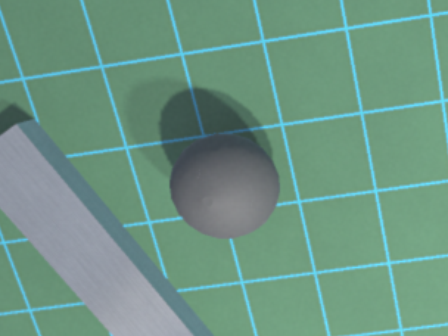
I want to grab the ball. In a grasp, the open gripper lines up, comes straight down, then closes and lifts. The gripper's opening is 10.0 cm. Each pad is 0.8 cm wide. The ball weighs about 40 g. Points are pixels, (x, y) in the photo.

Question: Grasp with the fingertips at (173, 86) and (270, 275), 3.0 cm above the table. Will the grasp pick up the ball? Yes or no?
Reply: Yes
